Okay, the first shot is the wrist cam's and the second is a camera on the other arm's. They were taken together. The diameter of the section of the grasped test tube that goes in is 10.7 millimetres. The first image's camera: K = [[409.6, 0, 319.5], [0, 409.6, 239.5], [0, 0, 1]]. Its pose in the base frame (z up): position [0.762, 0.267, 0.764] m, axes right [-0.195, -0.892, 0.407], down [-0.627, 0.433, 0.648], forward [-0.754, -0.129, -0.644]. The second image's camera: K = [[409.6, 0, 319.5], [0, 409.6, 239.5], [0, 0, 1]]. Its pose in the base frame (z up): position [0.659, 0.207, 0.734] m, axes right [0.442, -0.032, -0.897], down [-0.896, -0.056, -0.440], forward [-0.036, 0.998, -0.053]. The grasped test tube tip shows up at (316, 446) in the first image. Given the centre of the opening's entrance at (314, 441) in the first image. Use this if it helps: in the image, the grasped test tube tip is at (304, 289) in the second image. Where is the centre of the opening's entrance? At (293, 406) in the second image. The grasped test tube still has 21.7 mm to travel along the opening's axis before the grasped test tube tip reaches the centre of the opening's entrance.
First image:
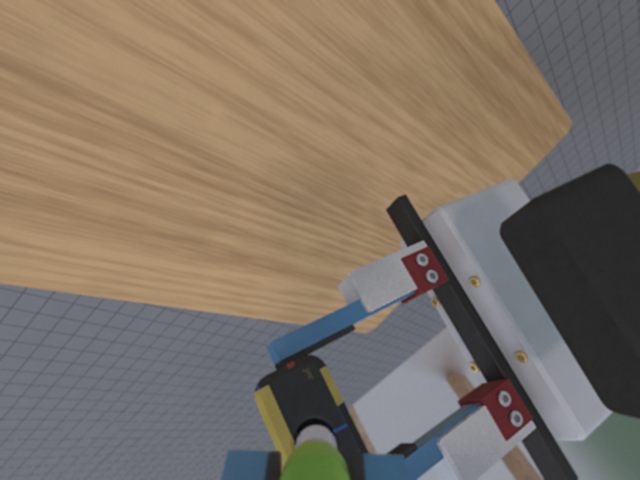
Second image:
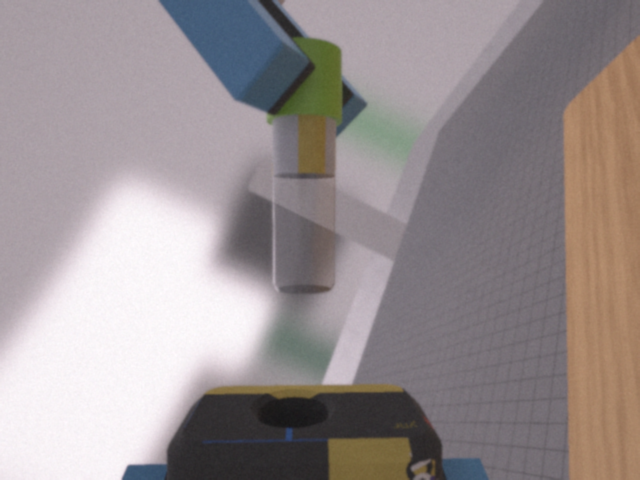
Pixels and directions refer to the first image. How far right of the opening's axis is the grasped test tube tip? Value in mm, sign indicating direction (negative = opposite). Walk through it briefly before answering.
Tip at (316, 446), opening at (314, 441)
Gap along the axis ≈ 21.7 mm
Pushed straight in, it lands at (316, 432)
Its miss has a component of 1.8 px right
Scale that way ≈ 3.22 px/mm
Offset = 1.8 / 3.22 = 0.6 mm
Answer: 0.6

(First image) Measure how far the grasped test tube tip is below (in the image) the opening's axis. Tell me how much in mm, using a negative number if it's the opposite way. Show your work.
Tip at (316, 446), opening at (314, 441)
Gap along the axis ≈ 21.7 mm
Pushed straight in, it lands at (316, 432)
Its miss has a component of 9.0 px up in the image
Scale that way ≈ 3.52 px/mm
Offset = 9.0 / 3.52 = 2.6 mm
Answer: -2.6

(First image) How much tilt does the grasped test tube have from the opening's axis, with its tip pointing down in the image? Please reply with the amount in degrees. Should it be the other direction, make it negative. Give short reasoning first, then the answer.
Tip at (316, 446)
20 mm back along its center line: (315, 465)
If it were straight, that would be at (315, 465)
The difference has a component of 0.0 px up in the image
At about 5.21 px/mm, that's 0.0 / 5.21 = 0.0 mm
Its tail end leans asin(0.0 / 20) = 0° that way
Answer: 0
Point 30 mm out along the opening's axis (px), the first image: (313, 465)
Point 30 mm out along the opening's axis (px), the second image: (292, 240)
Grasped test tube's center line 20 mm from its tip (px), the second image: (304, 172)
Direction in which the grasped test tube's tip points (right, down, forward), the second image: [0.00, 1.00, 0.06]
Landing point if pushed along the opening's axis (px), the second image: (304, 410)
